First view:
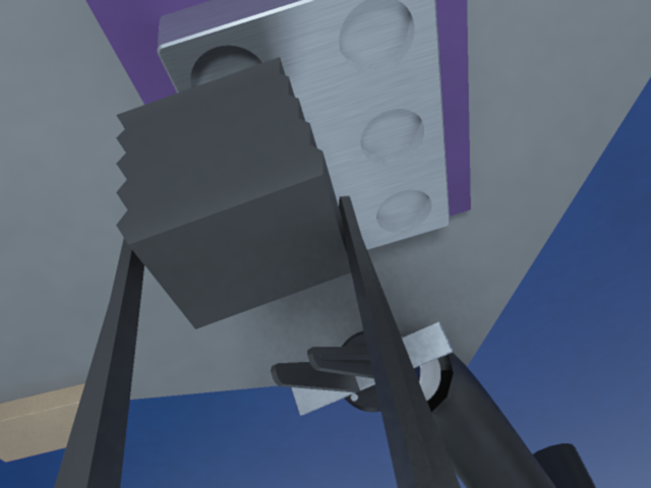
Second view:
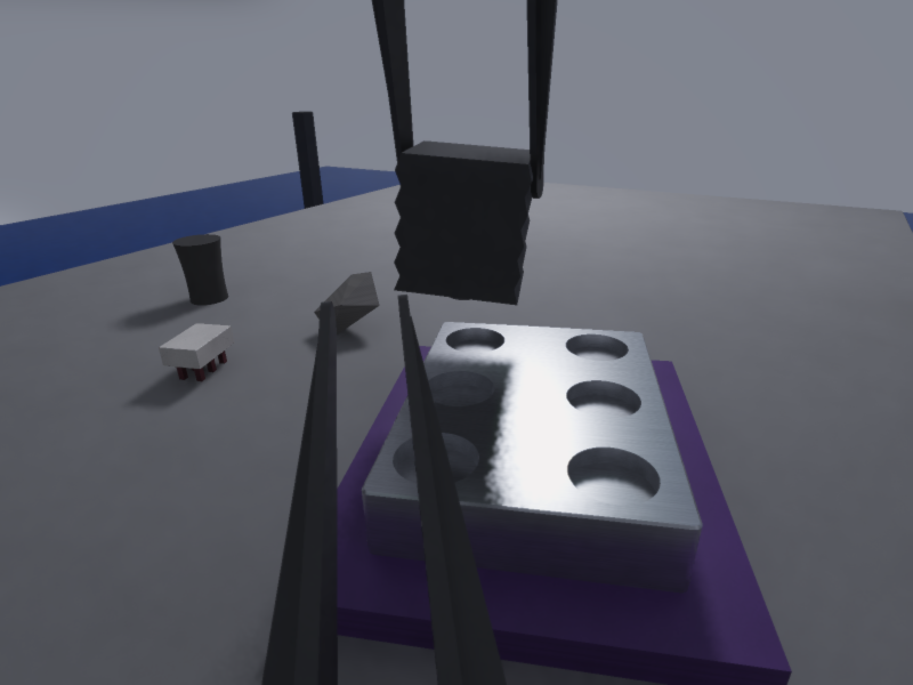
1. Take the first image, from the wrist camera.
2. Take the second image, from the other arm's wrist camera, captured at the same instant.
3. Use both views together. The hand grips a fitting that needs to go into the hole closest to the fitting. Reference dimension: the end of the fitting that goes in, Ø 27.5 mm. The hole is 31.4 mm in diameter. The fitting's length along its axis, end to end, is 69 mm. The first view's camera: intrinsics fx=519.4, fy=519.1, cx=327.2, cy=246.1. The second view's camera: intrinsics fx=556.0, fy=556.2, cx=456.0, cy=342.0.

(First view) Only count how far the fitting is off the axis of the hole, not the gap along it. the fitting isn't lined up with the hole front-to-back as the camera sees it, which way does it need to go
forward, toward the camera
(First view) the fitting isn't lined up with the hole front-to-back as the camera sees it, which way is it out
back, away from the camera
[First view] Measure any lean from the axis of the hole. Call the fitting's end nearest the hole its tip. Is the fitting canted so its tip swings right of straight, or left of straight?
Left
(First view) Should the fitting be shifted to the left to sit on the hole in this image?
No
